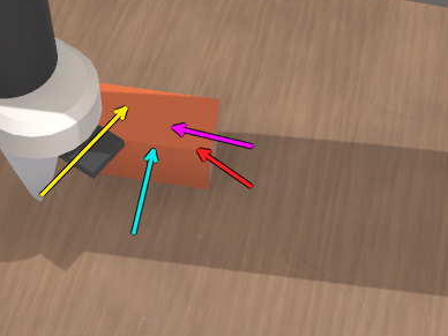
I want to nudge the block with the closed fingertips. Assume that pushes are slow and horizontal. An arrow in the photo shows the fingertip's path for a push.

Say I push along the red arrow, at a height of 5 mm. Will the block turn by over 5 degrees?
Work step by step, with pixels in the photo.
The push goes from [250, 186] to [199, 150].
In the photo, it goes mostly left.
The center of mass is at [154, 136]. Projected to the push's height, it's at [155, 150].
The push's line passes above the center of mass.
Pushing left, above the center of mass, turns it counterclockwise.
Answer: Yes
